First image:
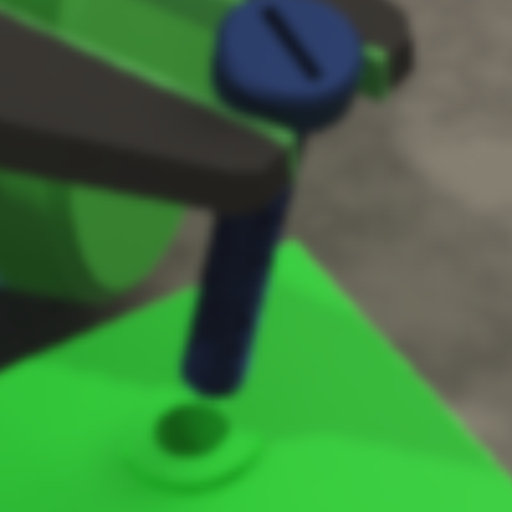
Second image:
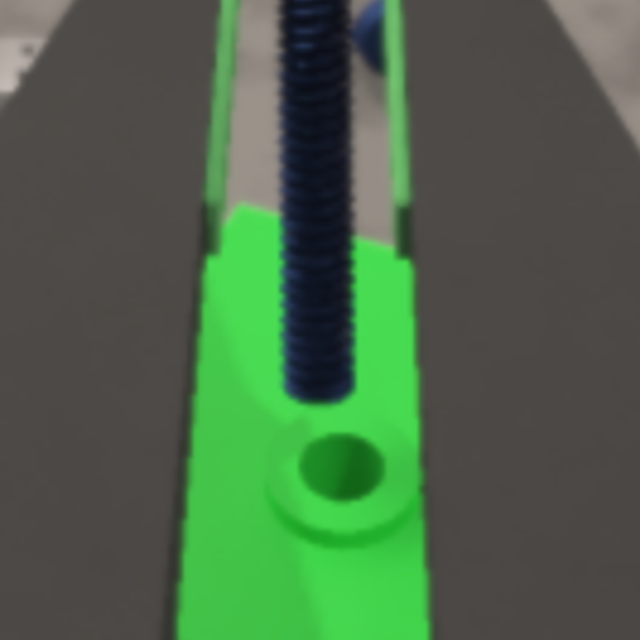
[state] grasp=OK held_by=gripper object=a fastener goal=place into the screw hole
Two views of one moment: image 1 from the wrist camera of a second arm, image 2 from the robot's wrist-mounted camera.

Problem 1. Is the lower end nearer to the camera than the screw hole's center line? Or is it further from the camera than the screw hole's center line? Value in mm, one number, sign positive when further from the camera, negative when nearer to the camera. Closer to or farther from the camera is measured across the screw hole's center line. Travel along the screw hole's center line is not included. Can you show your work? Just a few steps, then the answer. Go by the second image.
The second image: lower end at x=318, y=388, screw hole at x=342, y=466
The first image: lower end at x=212, y=374, screw hole at x=191, y=430
Let g be the gap along the axis, d the offset away from the second image's camera, and s the offset to the right in the second image
s ≈ -1.8 mm
In the second image it looks 5.4 mm out along the axis: 0.69 g + 0.72 d + 0.01 s = 5.4
In the first image it looks 4.5 mm out along the axis: 0.69 g - 0.5 d - 0.52 s = 4.5
Solving: g = 6.3 mm, d = 1.5 mm
So: 1.5

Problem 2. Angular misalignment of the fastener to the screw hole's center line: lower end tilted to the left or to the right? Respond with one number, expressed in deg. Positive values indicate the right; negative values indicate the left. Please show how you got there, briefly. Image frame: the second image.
Lower end at x=318, y=388
30 mm back along its center line: x=314, y=10
If it were straight, that would be at x=317, y=62
The difference has a component of 3.8 px to the left
At about 13.56 px/mm, that's 3.8 / 13.56 = 0.3 mm
Its tail end leans asin(0.3 / 30) = 1° that way, so its lower end points to the right
So: 1

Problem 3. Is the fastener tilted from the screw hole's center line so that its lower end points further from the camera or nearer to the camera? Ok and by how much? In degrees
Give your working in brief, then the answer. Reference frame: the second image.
Lower end at x=318, y=388
30 mm back along its center line: x=314, y=10
If it were straight, that would be at x=317, y=62
The difference has a component of 64.8 px further from the camera
At about 8.14 px/mm, that's 64.8 / 8.14 = 8.0 mm
Its tail end leans asin(8.0 / 30) = 15° that way, so its lower end points nearer to the camera
So: nearer, 15 degrees
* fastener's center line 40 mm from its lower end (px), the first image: x=285, y=68
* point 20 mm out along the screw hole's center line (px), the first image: x=171, y=262
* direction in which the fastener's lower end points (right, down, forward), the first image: [-0.16, 0.65, 0.75]
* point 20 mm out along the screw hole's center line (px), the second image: x=342, y=259
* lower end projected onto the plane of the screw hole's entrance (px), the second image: x=319, y=450
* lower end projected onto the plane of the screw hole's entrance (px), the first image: x=217, y=425
